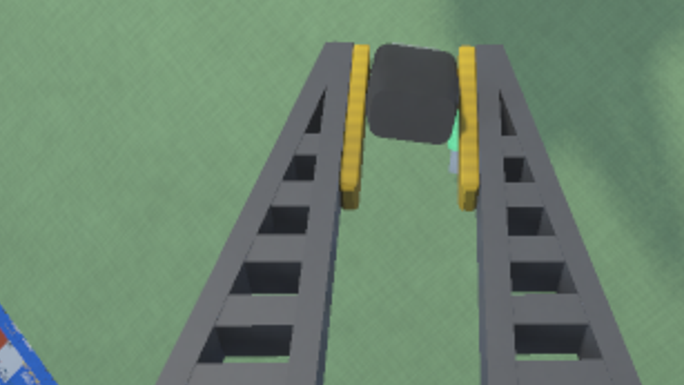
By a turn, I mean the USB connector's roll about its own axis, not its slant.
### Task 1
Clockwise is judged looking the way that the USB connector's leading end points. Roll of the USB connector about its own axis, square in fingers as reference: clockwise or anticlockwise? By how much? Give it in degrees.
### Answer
clockwise, 7°

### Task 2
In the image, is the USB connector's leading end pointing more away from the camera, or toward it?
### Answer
away

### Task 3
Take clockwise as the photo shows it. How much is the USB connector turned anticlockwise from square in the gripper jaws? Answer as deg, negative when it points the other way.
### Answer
-7

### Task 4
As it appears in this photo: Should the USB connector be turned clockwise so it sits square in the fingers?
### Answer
no

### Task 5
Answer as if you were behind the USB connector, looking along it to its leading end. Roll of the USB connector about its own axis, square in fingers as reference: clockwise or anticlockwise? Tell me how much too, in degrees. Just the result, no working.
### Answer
clockwise, 7°
